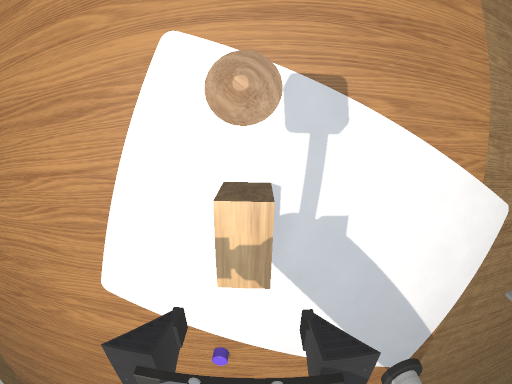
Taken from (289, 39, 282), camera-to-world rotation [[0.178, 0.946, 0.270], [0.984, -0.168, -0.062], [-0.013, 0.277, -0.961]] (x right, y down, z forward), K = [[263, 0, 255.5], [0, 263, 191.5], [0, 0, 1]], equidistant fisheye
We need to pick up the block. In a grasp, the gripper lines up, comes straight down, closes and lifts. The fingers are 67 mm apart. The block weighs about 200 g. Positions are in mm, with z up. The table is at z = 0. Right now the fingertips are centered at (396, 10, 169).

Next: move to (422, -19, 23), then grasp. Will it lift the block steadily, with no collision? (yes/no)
no

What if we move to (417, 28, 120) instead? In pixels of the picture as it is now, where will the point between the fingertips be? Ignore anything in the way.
(274, 293)

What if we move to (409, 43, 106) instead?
(291, 272)
